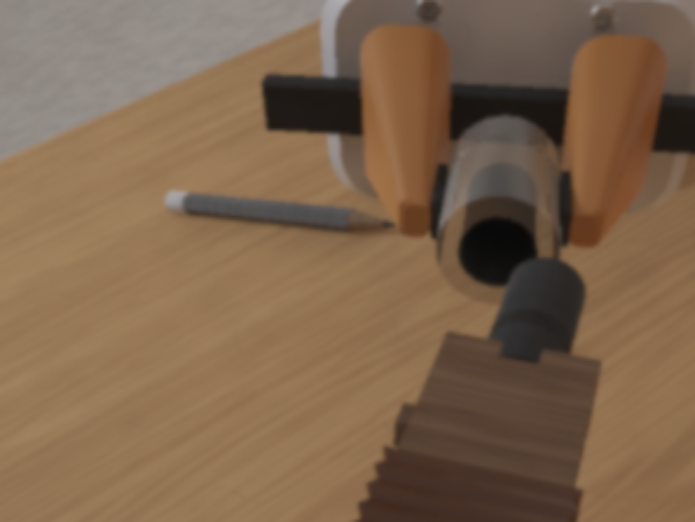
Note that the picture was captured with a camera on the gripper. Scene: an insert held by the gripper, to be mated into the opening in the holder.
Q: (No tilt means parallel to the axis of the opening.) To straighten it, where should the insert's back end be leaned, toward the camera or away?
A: It should be leaned toward the camera.
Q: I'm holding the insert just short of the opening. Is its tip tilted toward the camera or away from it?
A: Toward the camera.
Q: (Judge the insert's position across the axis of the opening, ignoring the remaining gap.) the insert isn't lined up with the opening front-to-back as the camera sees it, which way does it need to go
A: back, away from the camera
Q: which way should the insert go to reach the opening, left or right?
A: left
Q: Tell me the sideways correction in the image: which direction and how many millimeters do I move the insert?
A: Left, 8.1 mm
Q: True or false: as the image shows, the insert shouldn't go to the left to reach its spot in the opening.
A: False
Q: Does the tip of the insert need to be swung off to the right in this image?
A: No.
